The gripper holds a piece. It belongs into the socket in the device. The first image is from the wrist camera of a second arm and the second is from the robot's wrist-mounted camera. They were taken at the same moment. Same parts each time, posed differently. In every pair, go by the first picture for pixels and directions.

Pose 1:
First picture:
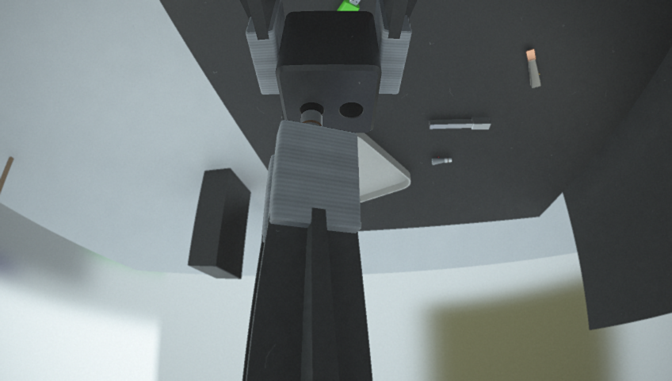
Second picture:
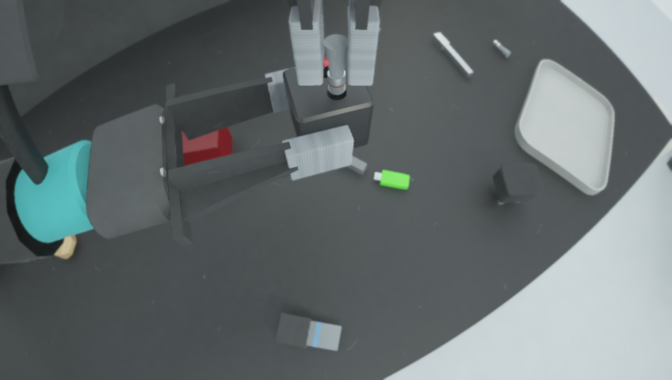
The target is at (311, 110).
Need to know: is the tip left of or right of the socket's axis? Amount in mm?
0.0 mm

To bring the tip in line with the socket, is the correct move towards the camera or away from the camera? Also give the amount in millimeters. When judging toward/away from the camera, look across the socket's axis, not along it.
0.0 mm

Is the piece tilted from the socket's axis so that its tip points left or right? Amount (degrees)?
0°

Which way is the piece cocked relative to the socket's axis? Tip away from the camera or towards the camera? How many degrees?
0°

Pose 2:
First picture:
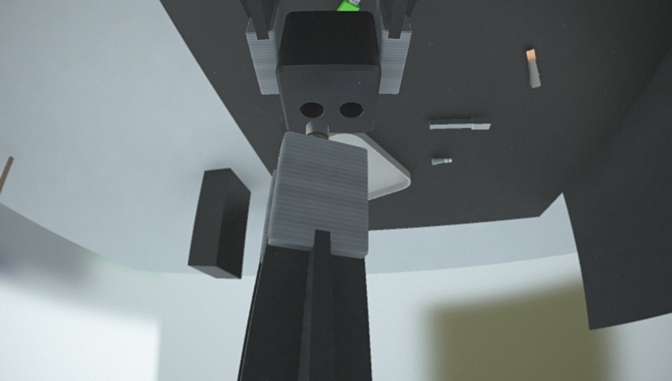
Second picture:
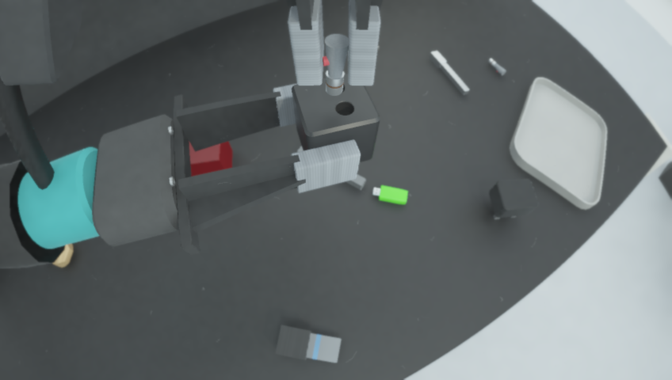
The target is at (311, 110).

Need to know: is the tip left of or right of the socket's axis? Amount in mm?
right, 2.4 mm

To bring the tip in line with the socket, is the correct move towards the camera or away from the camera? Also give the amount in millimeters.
away, 5.2 mm

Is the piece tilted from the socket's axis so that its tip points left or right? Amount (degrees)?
0°

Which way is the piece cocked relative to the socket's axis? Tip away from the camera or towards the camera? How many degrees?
towards, 2°

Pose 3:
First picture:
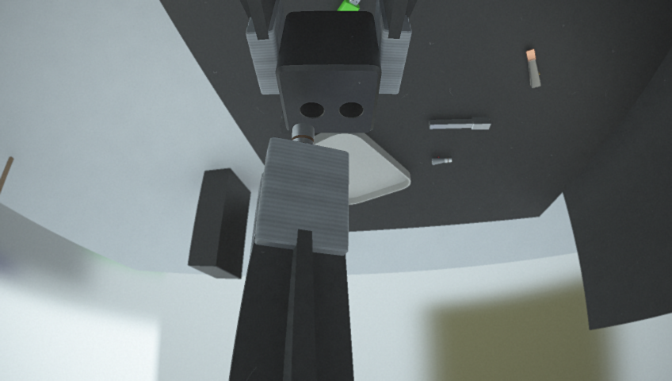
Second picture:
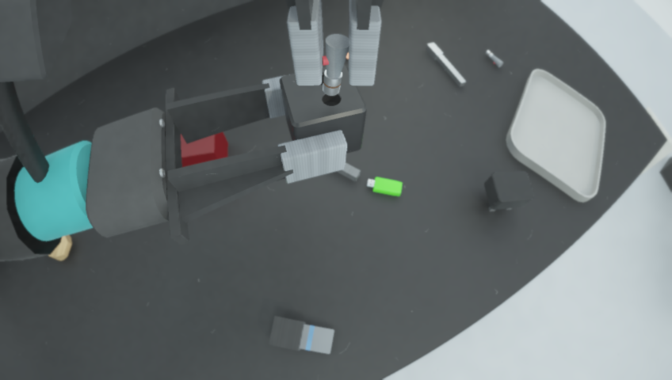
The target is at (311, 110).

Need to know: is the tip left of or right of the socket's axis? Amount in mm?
left, 2.8 mm

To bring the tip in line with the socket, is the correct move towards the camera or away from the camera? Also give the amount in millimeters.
away, 0.7 mm

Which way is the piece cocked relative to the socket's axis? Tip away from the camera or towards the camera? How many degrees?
towards, 6°
